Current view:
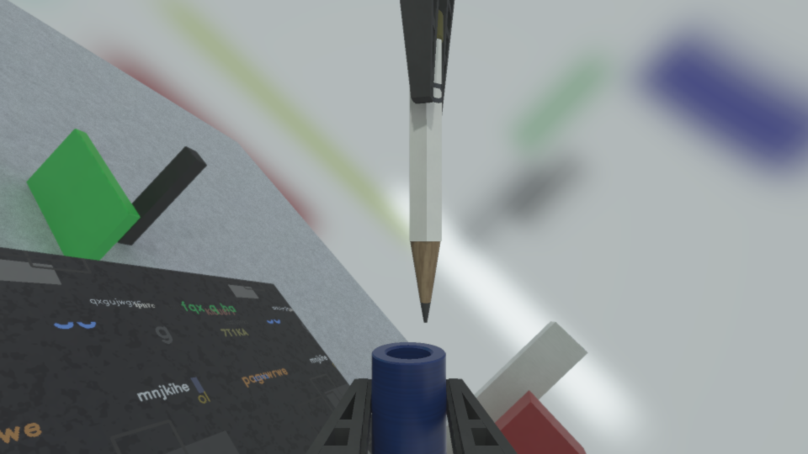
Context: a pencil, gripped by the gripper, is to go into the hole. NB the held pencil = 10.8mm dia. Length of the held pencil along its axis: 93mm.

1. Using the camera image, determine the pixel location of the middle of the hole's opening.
(408, 351)

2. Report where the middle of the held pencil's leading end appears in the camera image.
(425, 322)

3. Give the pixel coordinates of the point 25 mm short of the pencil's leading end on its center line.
(425, 238)

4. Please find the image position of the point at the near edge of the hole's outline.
(408, 358)

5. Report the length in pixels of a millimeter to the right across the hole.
3.4

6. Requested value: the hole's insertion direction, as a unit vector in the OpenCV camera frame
[0.00, 1.00, -0.02]

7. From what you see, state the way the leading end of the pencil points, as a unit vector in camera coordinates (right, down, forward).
[0.00, 1.00, -0.02]

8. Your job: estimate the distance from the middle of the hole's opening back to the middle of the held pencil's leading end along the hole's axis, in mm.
8.2

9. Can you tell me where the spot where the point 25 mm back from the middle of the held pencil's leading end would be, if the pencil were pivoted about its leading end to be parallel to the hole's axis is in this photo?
(425, 238)

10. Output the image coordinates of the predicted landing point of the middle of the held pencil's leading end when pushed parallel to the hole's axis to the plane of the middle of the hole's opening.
(425, 350)

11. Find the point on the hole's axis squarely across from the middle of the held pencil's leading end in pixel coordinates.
(408, 323)

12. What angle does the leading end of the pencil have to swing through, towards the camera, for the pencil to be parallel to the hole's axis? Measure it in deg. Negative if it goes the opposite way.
0

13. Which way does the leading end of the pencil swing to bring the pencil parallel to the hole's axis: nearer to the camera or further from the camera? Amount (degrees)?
0°

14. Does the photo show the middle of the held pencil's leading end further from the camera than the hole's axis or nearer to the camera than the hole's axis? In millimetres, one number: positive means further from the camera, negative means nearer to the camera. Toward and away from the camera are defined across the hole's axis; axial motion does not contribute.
1.7

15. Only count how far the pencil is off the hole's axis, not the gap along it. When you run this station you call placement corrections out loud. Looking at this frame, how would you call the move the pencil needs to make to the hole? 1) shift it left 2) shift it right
1
